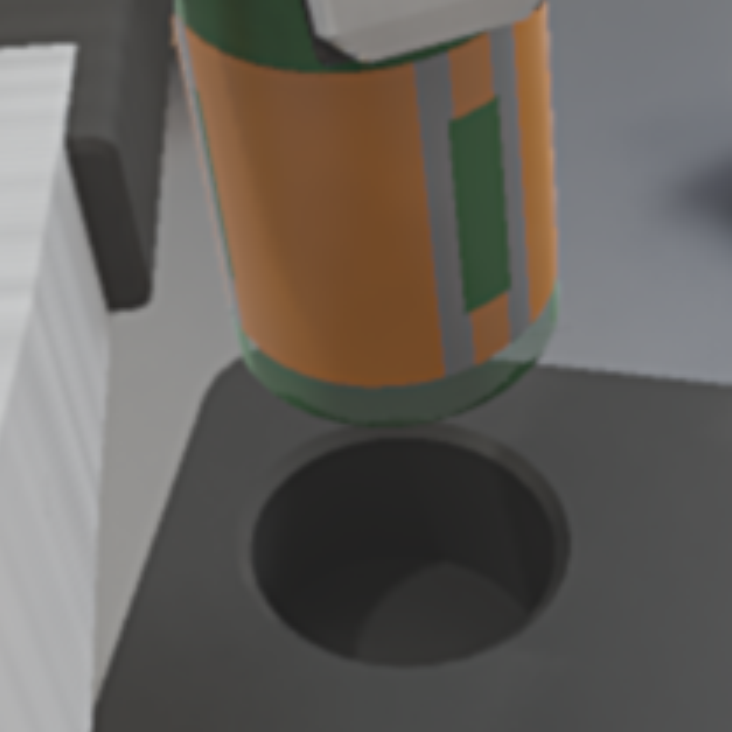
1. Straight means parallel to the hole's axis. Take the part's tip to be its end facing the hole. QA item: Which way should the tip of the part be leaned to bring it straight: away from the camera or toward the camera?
The tip should be leaned 4° toward the camera.
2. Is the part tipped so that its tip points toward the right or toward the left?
Its tip points toward the right.
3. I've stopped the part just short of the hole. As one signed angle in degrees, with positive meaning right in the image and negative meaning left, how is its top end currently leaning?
-5°
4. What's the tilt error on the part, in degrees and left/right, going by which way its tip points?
5° right
